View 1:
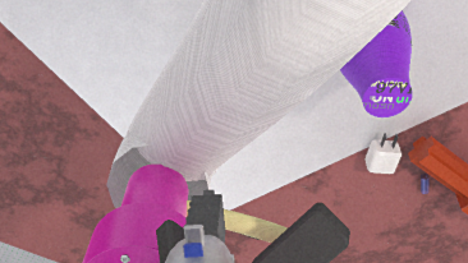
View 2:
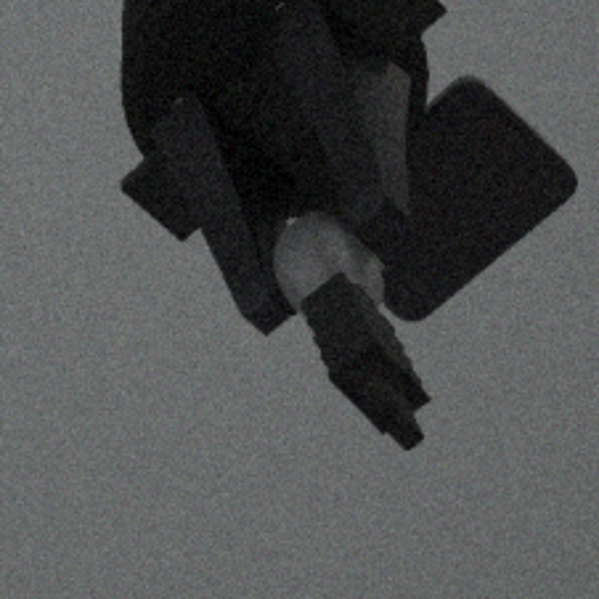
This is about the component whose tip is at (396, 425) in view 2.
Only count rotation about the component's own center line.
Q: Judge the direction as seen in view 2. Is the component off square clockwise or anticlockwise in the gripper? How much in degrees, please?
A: 5.0 degrees clockwise
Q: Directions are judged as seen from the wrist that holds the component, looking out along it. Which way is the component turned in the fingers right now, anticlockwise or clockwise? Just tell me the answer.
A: Anticlockwise
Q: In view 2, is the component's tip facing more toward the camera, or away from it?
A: Toward
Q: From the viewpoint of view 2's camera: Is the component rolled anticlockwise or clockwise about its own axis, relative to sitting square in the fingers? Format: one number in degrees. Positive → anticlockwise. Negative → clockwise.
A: -5.0
